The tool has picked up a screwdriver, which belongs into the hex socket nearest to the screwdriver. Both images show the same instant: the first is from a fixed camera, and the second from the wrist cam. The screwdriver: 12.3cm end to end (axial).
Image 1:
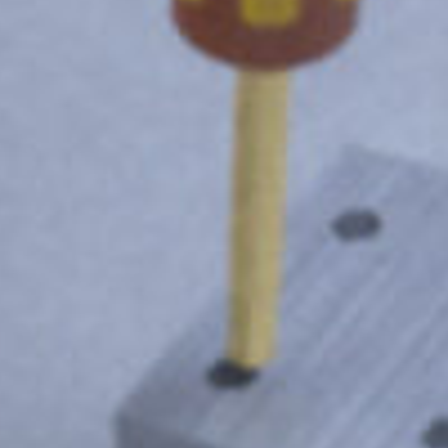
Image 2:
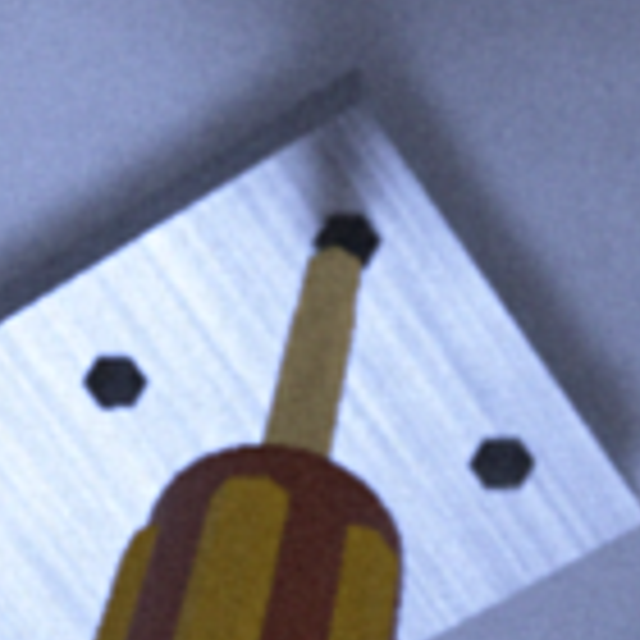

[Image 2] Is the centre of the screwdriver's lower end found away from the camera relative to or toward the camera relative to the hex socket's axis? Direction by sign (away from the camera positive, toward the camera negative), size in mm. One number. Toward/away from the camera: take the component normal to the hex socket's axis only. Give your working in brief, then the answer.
Image 2: leading end at [334, 272], hex socket at [347, 242]
Image 1: leading end at [251, 351], hex socket at [232, 371]
Let g be the gap along the axis, d the offset away from image 2's camera, and s the offset to the right in image 2
s ≈ -1.4 mm
In image 2 it looks 2.7 mm out along the axis: 0.36 g + 0.93 d + 0.01 s = 2.7
In image 1 it looks 1.9 mm out along the axis: 0.77 g + 0.28 d + 0.58 s = 1.9
Solving: g = 2.9 mm, d = 1.8 mm
Answer: 1.8
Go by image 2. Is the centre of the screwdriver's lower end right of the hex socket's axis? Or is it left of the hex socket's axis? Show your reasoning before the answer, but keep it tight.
Leading end at [334, 272], hex socket at [347, 242]
Gap along the axis ≈ 2.8 mm
Pushed straight in, it lands at [333, 261]
Its miss has a component of 15.2 px left
Scale that way ≈ 10.49 px/mm
Offset = 15.2 / 10.49 = 1.4 mm
Answer: Left
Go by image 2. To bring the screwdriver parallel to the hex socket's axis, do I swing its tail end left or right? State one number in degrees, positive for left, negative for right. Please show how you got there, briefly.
Leading end at [334, 272]
50 mm back along its center line: [272, 559]
If it were straight, that would be at [350, 516]
The difference has a component of 81.3 px left
At about 13.26 px/mm, that's 81.3 / 13.26 = 6.1 mm
Its tail end leans asin(6.1 / 50) = 7° that way, so its leading end points right
Answer: -7
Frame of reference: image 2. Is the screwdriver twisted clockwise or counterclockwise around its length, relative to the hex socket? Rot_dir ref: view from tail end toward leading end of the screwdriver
Counterclockwise
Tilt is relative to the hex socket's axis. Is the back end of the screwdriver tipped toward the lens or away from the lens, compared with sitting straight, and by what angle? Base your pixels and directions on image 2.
Away from the lens, 4°
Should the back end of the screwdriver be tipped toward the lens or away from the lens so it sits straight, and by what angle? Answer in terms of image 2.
Toward the lens, 4°
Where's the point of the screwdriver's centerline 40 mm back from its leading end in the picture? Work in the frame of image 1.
[262, 77]
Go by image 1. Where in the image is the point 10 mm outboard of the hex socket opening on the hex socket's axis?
[224, 301]
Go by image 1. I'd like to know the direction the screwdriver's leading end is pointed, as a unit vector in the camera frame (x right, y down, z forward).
[-0.10, 0.82, 0.56]
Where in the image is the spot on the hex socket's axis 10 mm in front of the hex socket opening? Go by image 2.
[350, 281]
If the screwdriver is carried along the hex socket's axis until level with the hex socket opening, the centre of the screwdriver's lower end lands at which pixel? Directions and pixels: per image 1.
[254, 371]
